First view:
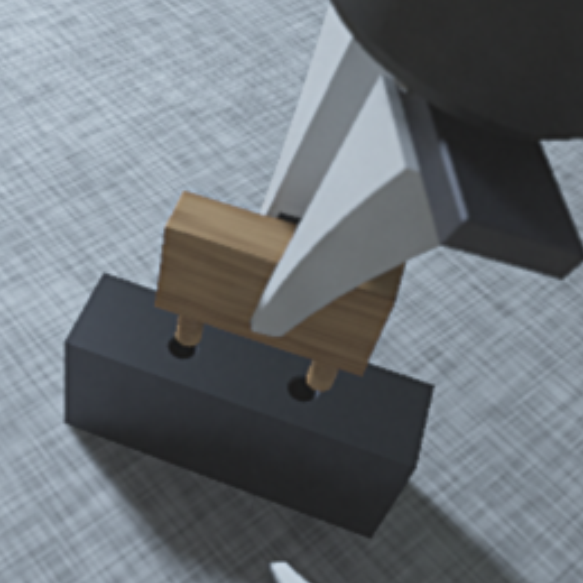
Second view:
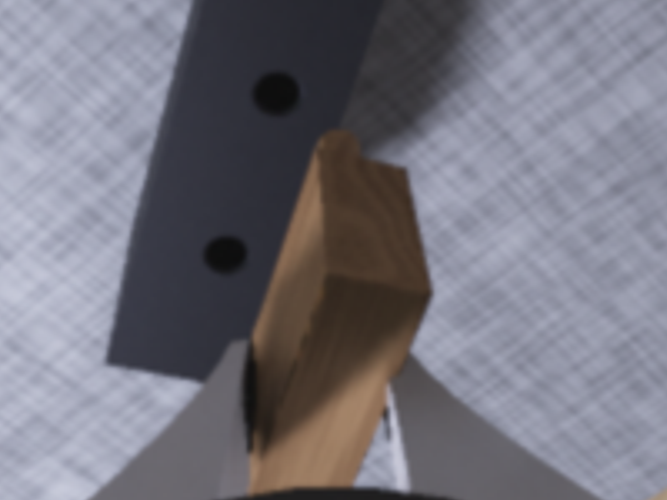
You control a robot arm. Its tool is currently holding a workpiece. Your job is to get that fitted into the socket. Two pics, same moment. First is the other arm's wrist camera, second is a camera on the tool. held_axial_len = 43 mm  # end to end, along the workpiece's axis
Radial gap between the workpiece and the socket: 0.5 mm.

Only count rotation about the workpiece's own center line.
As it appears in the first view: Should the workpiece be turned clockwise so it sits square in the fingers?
No
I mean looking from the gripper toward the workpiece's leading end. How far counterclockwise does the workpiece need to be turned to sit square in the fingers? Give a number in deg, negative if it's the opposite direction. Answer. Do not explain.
20.7
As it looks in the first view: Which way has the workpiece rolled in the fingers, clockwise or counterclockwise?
Clockwise
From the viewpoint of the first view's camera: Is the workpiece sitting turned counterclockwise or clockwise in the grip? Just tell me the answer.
Clockwise
